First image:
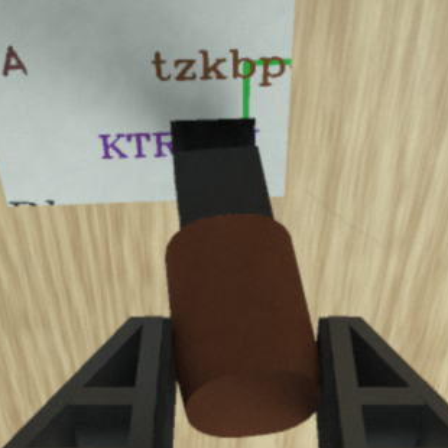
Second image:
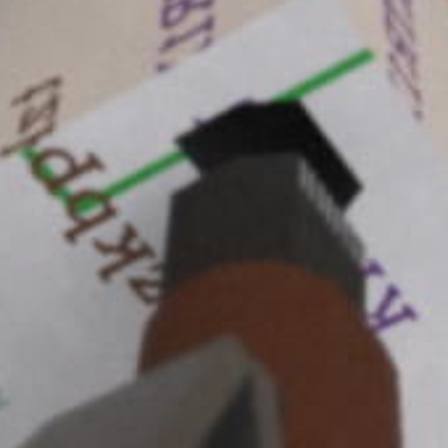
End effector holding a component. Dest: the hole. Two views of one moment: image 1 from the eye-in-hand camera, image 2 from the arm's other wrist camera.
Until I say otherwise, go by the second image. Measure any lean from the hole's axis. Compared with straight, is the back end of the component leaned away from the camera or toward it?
Toward the camera
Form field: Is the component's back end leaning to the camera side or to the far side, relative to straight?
The back end leans 4° to the camera side.
